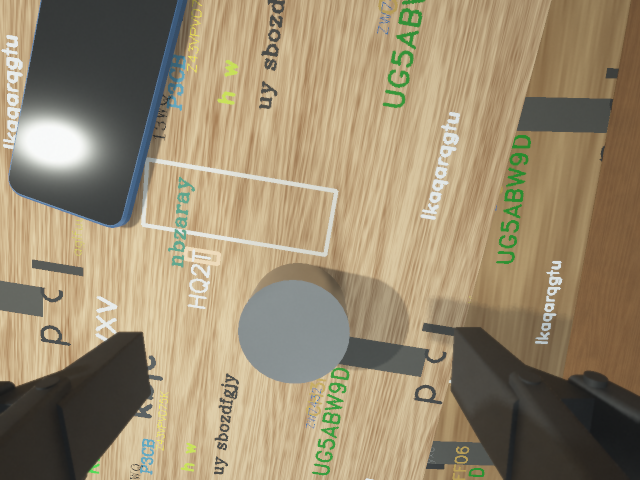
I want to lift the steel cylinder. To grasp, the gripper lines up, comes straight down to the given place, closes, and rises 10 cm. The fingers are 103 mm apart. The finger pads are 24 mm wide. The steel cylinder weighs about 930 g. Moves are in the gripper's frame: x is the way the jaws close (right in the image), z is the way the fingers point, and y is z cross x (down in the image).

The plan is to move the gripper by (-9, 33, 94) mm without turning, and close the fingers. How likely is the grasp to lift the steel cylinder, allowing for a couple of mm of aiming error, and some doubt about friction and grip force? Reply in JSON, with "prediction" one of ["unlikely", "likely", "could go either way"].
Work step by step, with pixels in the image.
Open fingertips: (214, 330) and (379, 327)
Their height above the table: 21 mm
Way in: clear.
The fingers overlap it by 15 mm from their tips.
Width at the pads: 64 mm
Once gripped, the pads press on it head-on.
Weight: about 930 g
Center of mass: (296, 320), 5 mm horizontally from the middle of where it's gripped
The pads can hold that.
Answer: {"prediction": "likely"}
